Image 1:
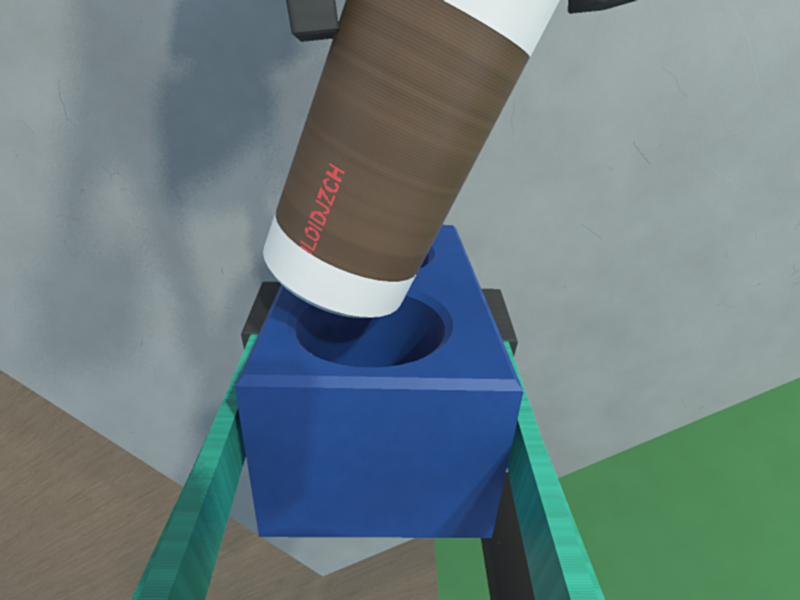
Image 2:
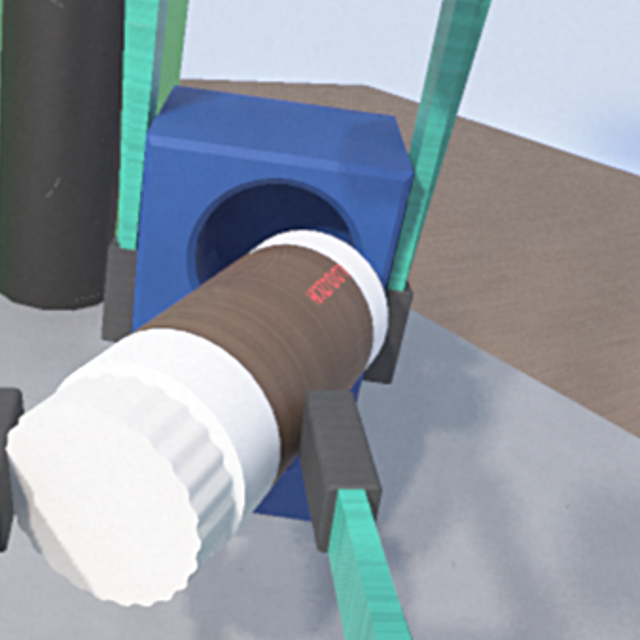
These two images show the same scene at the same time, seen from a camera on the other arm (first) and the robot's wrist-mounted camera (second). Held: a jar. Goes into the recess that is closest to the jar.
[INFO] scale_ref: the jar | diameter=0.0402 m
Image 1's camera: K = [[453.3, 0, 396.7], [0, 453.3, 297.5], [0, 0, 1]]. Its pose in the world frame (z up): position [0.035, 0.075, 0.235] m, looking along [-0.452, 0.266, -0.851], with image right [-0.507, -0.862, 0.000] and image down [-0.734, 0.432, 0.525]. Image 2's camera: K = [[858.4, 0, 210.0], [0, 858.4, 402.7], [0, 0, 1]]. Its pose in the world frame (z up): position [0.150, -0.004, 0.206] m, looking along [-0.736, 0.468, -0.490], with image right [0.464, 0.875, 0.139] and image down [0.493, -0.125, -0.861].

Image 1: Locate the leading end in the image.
(333, 277)
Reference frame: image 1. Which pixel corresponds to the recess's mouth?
(371, 318)
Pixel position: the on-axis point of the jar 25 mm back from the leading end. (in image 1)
(367, 197)
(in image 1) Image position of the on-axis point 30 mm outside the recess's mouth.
(372, 213)
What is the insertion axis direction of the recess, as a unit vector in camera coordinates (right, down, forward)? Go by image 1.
[-0.04, 0.88, 0.47]
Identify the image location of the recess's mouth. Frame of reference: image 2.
(274, 265)
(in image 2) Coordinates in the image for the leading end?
(311, 307)
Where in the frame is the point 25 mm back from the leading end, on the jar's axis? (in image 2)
(272, 344)
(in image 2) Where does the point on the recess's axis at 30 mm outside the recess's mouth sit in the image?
(269, 317)
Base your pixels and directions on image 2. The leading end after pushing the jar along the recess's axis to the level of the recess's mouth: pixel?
(311, 291)
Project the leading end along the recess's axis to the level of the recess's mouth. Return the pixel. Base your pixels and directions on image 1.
(334, 306)
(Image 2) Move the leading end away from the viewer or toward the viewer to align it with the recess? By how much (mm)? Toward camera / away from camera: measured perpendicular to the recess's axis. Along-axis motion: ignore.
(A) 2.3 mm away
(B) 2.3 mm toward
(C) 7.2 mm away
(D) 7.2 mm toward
D
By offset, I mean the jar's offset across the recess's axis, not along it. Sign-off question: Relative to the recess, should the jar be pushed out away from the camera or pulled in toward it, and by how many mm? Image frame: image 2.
In toward the camera, 7.2 mm
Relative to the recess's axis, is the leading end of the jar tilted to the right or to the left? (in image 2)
Right
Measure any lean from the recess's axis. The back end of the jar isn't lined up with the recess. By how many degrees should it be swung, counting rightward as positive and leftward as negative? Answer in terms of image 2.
+21°
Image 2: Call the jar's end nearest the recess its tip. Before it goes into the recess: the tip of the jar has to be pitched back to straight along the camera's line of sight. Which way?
Toward the lens
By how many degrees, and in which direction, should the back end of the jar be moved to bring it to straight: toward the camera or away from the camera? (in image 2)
5°, away from the camera
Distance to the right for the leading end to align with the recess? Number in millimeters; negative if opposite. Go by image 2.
-9.9
